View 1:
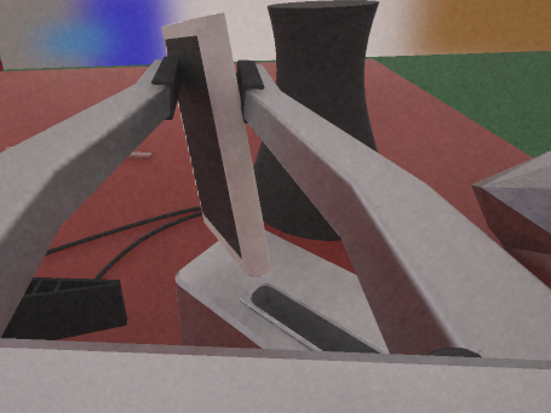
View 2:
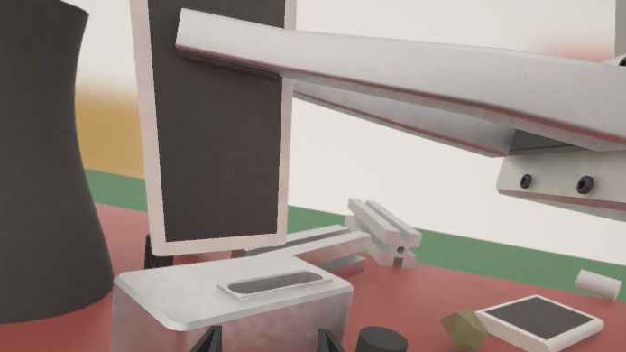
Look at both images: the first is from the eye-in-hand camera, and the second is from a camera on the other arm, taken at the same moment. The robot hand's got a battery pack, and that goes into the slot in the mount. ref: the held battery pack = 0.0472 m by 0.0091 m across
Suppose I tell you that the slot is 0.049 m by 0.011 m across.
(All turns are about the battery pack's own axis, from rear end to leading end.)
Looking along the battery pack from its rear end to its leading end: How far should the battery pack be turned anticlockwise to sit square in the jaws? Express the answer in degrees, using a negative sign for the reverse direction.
-22
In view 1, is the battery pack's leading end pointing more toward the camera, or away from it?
away
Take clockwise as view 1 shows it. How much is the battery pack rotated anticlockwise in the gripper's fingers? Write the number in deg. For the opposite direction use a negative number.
22
